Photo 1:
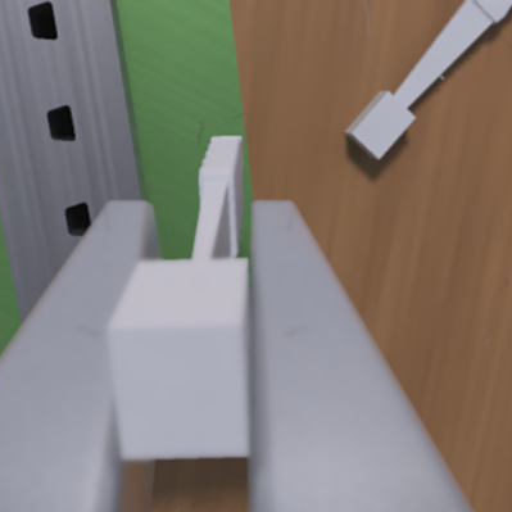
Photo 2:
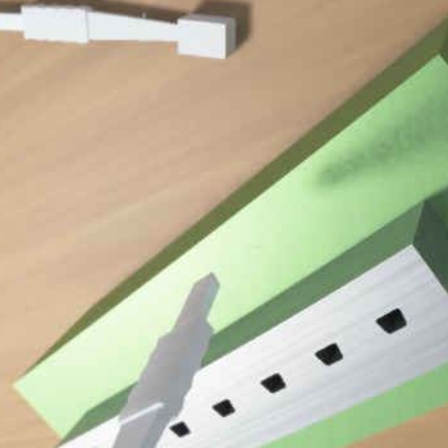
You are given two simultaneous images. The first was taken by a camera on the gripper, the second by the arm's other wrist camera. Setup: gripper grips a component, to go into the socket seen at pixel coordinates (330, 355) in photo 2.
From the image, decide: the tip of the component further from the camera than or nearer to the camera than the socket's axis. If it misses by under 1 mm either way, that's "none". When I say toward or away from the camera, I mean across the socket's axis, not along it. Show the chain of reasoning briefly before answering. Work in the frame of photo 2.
Leading end at [208, 283], socket at [330, 355]
Gap along the axis ≈ 4.0 mm
Pushed straight in, it lands at [217, 272]
Its miss has a component of 10.3 px nearer to the camera
Scale that way ≈ 4.65 px/mm
Offset = 10.3 / 4.65 = 2.2 mm
Answer: nearer
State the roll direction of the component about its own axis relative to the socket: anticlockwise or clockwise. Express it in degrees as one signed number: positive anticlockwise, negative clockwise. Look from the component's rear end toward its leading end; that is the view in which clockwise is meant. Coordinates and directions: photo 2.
-5
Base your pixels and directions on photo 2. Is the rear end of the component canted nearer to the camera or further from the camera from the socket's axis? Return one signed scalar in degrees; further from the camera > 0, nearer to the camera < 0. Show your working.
If it were straight, the component would be seen about 39° from end-on
It's seen about 35° from end-on
Its rear end leans 39 - 35 = 4° nearer to the camera, so its leading end points further from the camera
Answer: -4
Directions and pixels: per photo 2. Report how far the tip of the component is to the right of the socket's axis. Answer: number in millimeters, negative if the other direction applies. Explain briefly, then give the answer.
Leading end at [208, 283], socket at [330, 355]
Gap along the axis ≈ 4.0 mm
Pushed straight in, it lands at [217, 272]
Its miss has a component of 139.8 px to the left
Scale that way ≈ 5.84 px/mm
Offset = 139.8 / 5.84 = 23.9 mm
Answer: -23.9
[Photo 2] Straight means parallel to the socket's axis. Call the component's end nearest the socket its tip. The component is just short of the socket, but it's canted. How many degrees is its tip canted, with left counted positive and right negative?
+9°
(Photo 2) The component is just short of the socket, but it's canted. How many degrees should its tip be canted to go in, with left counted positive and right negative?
-9°
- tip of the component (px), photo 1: [232, 152]
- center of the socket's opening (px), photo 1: [78, 220]
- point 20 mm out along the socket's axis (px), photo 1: [58, 244]
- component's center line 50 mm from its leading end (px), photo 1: [207, 269]
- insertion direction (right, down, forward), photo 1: [-0.11, -0.25, 0.96]
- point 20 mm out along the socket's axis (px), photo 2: [293, 430]
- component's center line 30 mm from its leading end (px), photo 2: [155, 401]
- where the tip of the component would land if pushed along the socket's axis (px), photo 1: [230, 150]
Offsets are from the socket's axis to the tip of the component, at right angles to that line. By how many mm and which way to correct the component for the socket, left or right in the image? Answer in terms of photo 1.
22.0 mm left
